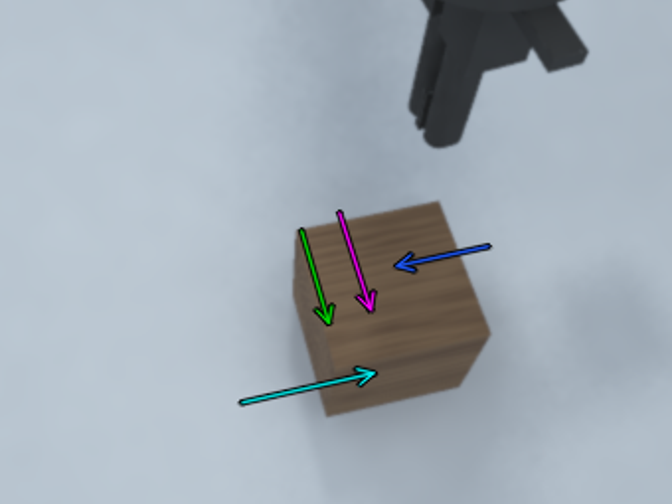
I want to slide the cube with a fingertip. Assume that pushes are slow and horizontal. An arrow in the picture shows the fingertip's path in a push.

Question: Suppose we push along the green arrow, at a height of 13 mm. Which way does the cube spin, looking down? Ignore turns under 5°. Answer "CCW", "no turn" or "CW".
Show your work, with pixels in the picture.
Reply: The push goes from (301, 230) to (328, 323).
In the picture, it goes mostly down.
The center of mass is at (380, 312). Projected to the push's height, it's at (376, 326).
The push's line passes left of the center of mass.
Pushing down, left of the center of mass, turns it counterclockwise.
Answer: CCW
